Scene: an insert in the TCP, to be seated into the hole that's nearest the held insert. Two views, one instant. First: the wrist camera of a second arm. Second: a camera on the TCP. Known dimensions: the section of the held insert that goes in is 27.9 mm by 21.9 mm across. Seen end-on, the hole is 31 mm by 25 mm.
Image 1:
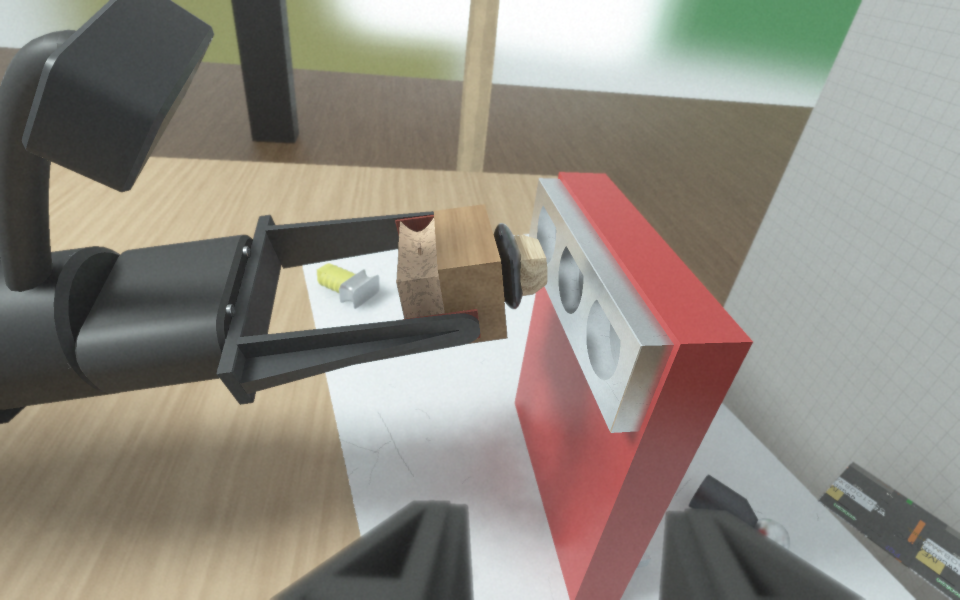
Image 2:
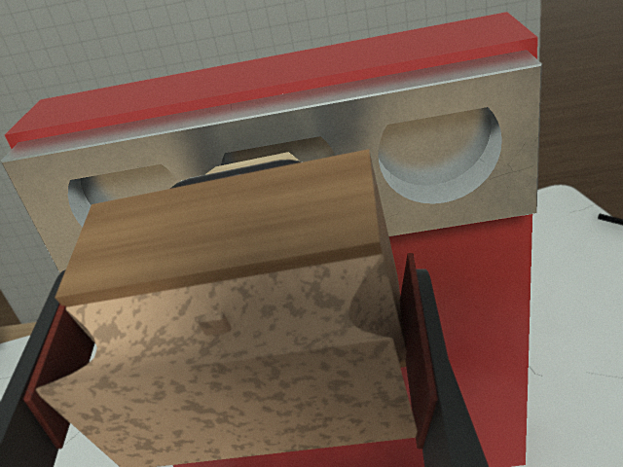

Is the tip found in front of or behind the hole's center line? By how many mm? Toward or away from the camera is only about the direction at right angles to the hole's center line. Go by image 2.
6.1 mm in front
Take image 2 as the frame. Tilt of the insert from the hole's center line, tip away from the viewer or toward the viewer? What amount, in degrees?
11° toward
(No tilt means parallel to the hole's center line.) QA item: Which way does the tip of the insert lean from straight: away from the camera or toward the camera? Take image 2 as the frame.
The tip leans 11° toward the camera.
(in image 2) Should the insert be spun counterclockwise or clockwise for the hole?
Clockwise
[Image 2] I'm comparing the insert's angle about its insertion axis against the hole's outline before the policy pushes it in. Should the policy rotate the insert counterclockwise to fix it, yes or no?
No.
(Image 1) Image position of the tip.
[542, 260]
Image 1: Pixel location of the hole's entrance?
[570, 278]
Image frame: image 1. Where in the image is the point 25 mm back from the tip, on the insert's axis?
[484, 268]
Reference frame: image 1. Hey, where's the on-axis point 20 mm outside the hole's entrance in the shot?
[525, 278]
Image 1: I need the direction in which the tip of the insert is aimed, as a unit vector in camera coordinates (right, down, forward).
[0.99, -0.14, 0.03]
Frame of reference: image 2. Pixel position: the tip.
[259, 179]
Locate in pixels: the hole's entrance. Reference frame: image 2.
[280, 177]
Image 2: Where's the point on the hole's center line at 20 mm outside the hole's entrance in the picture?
[277, 219]
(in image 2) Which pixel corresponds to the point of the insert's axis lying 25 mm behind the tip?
[252, 258]
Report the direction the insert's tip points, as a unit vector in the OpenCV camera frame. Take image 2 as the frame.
[0.00, -0.71, 0.71]
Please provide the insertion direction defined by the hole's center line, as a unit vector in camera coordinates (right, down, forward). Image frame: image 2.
[-0.01, -0.55, 0.83]
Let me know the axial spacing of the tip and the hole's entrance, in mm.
13.1
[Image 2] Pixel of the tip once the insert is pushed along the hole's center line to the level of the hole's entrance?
[262, 154]
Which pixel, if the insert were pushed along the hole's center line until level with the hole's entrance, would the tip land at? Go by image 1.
[571, 260]
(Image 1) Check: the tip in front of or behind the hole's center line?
In front
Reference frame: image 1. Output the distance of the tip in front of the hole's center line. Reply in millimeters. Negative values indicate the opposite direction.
+1.4
